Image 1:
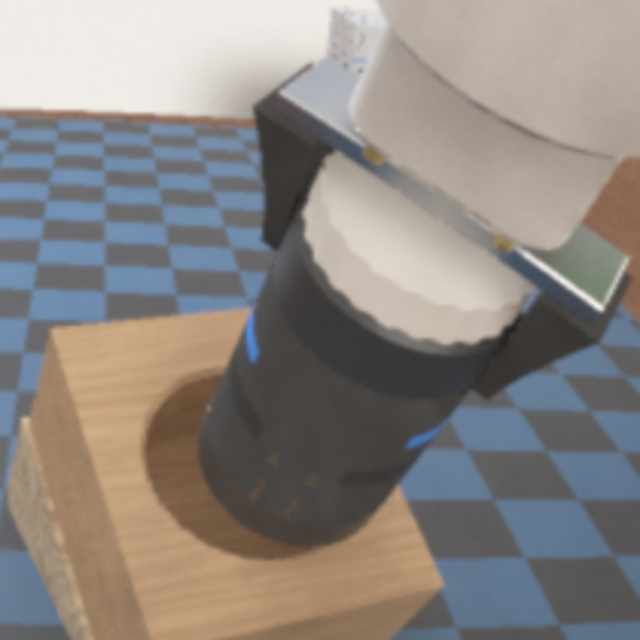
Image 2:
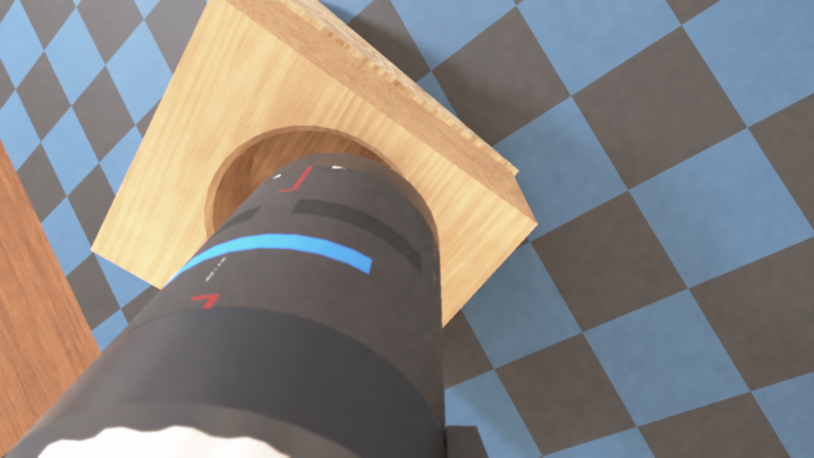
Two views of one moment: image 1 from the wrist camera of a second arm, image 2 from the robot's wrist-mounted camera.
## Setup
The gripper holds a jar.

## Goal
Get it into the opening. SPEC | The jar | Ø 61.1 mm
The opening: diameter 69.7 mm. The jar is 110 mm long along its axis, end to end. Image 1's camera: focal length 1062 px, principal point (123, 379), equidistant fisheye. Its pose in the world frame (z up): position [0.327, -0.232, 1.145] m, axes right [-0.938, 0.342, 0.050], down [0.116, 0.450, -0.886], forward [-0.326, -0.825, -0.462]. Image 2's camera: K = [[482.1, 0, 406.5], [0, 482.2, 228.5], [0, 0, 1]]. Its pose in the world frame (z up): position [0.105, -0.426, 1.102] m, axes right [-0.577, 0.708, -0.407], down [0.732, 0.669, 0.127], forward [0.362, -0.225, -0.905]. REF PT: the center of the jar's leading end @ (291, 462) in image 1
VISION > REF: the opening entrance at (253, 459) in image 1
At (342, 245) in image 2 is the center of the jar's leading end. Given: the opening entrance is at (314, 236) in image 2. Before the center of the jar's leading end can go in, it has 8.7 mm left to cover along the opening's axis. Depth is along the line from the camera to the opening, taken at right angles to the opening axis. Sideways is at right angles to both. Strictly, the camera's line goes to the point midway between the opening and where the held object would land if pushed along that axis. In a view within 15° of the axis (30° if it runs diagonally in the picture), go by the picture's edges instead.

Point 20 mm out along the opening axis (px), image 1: (272, 424)
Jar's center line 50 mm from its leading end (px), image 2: (303, 349)

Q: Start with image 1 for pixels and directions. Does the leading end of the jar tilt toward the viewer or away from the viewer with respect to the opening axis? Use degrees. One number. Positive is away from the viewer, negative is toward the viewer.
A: 1

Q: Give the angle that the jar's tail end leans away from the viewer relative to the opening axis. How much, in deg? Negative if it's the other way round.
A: -1
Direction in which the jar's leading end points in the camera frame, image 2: [0.05, -0.43, 0.90]
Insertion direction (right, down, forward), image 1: [-0.20, 0.59, 0.78]
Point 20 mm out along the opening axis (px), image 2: (299, 265)
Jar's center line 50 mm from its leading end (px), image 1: (348, 367)
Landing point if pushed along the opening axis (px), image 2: (346, 233)
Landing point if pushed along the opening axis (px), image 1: (282, 477)

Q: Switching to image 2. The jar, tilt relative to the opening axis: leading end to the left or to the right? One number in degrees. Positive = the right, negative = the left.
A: 0

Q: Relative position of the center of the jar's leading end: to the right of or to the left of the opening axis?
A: Right

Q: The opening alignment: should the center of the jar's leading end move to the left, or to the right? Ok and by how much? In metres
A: Left, 0.0092 m

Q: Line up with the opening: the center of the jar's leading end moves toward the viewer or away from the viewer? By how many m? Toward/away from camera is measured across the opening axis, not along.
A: Away, 0.0057 m

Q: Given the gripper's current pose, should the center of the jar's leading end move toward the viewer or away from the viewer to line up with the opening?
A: Away
